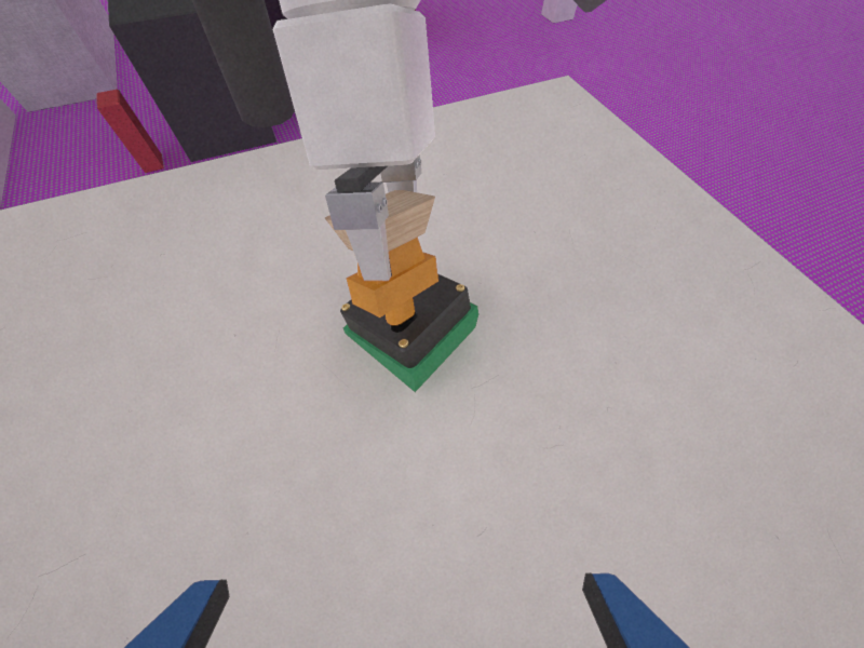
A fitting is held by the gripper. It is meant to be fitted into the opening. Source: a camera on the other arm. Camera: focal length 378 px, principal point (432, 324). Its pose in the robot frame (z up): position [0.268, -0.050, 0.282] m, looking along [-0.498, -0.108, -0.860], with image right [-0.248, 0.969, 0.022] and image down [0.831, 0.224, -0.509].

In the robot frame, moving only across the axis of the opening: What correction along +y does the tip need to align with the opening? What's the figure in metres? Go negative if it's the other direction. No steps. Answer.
-0.0024
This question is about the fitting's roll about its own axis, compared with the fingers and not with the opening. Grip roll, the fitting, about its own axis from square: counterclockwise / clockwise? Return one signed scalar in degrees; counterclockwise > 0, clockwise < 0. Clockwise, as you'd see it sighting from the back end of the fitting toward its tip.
-32
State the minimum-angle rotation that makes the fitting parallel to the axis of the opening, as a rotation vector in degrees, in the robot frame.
[1, 14, 4]
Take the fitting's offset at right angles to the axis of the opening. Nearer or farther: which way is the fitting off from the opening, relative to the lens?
Nearer
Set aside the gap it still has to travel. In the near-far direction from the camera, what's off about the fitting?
It's too near the camera.
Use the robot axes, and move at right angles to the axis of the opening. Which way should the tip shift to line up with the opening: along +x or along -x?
-x
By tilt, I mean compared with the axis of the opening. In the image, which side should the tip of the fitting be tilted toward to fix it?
Right
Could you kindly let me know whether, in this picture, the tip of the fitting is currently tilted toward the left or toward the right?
The tip is tilted toward the left.
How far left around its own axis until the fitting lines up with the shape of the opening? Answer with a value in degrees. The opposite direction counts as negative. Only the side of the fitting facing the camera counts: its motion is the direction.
0
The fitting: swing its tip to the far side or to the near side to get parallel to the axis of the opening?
far side
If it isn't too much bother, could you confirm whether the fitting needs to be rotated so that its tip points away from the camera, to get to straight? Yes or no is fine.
Yes
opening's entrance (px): (403, 320)
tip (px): (401, 316)
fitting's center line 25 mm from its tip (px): (395, 285)
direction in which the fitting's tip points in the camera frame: [0.10, 0.81, 0.58]
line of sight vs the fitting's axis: 56 degrees
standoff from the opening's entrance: 0.0108 m
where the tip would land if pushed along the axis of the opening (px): (404, 326)
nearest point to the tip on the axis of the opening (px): (400, 310)
